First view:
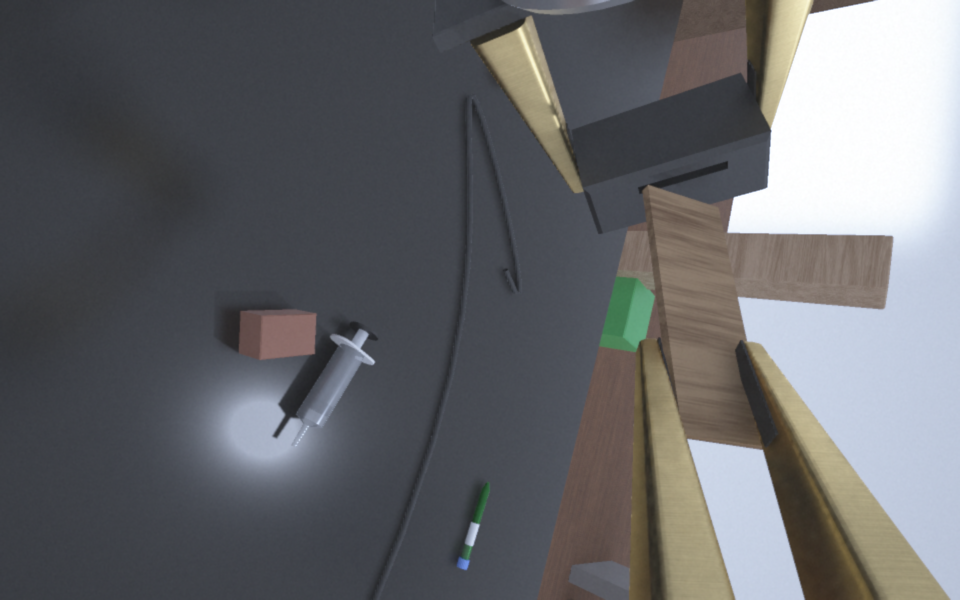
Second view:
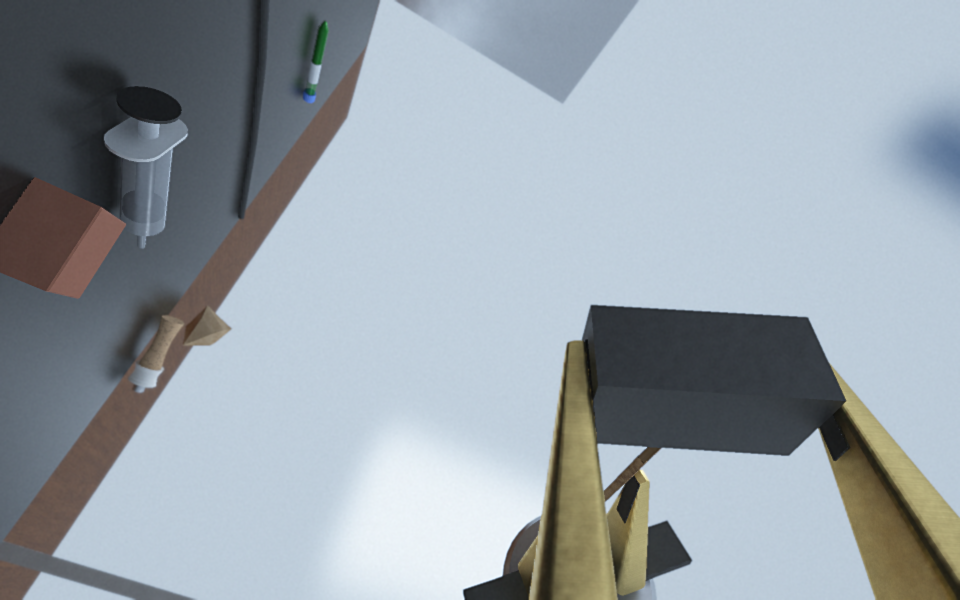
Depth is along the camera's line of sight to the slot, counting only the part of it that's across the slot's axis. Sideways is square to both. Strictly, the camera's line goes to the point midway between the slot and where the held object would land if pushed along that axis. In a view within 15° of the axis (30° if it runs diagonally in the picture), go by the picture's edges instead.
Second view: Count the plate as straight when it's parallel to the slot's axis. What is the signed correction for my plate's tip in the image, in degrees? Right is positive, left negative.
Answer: -7°

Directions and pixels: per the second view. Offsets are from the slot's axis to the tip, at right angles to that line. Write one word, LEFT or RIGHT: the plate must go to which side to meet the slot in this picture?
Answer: RIGHT
